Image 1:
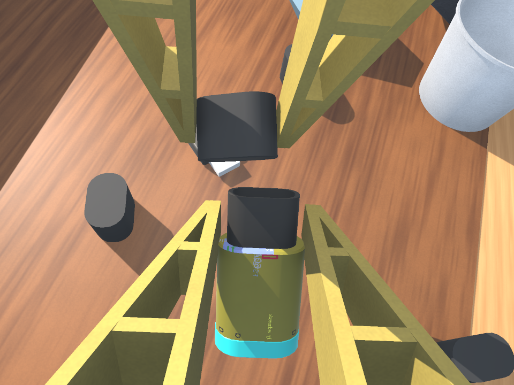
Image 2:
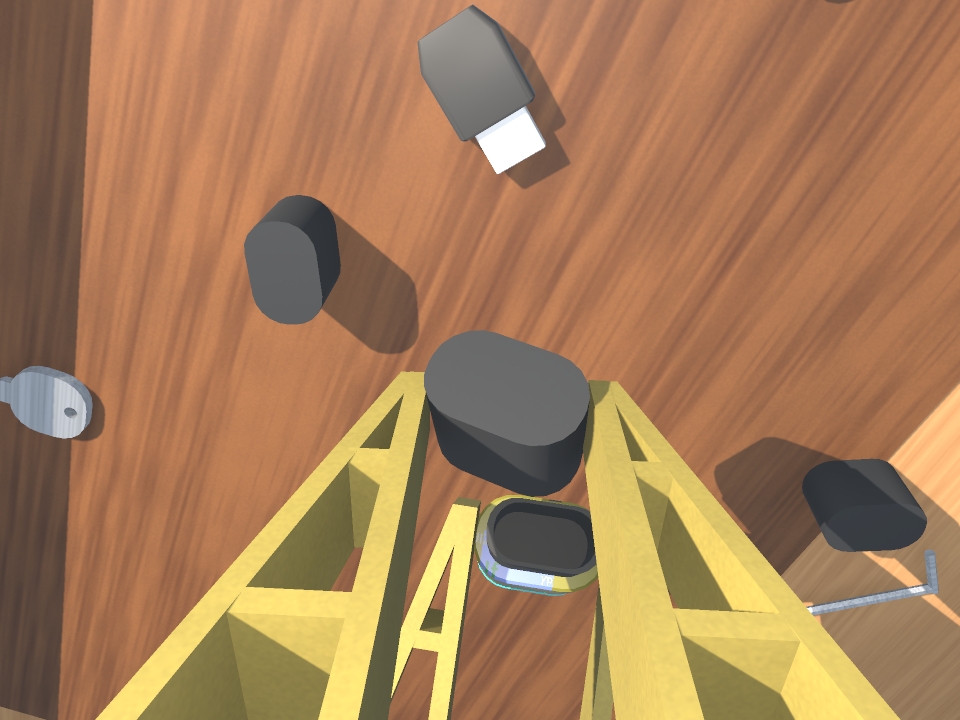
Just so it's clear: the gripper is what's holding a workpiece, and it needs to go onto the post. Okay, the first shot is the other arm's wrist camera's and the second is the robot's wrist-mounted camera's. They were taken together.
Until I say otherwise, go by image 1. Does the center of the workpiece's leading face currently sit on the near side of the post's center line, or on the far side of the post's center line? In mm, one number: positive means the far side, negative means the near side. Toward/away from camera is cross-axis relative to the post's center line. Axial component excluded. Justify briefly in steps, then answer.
Leading end at (237, 159), post at (263, 192)
Gap along the axis ≈ 7.1 mm
Pushed straight on, it lands at (237, 180)
Its miss has a component of 11.2 px to the far side
Scale that way ≈ 0.75 px/mm
Offset = 11.2 / 0.75 = 14.9 mm
=> +14.9

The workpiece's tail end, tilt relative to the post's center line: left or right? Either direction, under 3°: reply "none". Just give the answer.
left

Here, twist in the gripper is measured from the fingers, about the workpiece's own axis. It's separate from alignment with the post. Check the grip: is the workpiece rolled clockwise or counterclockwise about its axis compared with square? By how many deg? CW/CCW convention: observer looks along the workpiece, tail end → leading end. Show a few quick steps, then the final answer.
Across its leading end, its midline runs from (200, 161) to (276, 157)
Square in the fingers, that would run from (197, 160) to (277, 158)
So it's rolled about 23° clockwise
=> clockwise, 23°

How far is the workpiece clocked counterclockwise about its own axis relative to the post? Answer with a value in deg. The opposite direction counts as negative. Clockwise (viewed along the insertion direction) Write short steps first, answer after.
Across its leading end, its midline runs from (200, 161) to (276, 157)
Matched to the post, that would run from (197, 161) to (277, 158)
So it's rolled about 16° clockwise
=> -16

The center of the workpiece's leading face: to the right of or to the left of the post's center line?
left

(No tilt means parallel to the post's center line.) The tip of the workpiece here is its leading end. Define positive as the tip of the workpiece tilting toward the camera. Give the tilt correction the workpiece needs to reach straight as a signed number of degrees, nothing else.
-14

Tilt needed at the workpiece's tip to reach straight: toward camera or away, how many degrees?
Away, 14°
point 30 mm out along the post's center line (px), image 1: (269, 90)
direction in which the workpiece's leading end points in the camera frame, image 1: [0.04, 1.00, 0.02]
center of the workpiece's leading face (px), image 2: (509, 441)
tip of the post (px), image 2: (544, 535)
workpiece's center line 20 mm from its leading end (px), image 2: (505, 385)
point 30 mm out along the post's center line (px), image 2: (557, 516)
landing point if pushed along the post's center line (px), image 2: (508, 449)

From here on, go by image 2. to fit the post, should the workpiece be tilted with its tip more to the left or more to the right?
left

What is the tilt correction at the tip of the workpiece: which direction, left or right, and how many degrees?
Left, 2°
